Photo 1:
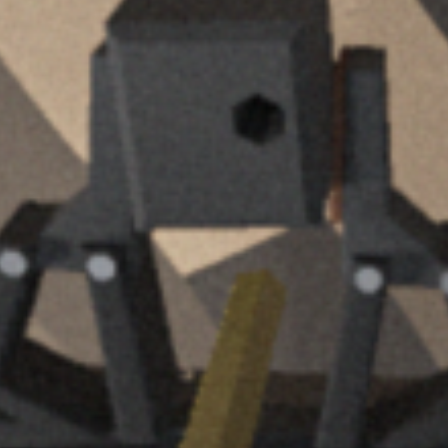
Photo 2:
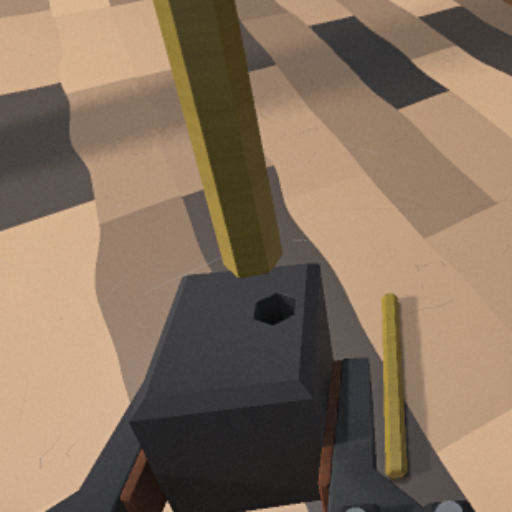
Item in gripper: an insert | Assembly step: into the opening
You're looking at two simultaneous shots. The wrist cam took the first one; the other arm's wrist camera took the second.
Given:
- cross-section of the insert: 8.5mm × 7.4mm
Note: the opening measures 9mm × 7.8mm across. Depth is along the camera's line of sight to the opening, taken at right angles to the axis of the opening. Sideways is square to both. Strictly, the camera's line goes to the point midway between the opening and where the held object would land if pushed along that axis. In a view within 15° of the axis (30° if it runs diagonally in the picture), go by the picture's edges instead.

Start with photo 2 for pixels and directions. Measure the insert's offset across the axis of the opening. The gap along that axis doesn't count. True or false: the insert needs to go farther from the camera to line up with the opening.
True

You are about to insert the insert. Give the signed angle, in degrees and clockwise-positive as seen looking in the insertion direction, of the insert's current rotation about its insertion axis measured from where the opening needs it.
+21°

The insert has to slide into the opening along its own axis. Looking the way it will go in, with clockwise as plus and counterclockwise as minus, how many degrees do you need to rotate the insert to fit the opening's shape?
-21°

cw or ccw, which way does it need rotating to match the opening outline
ccw
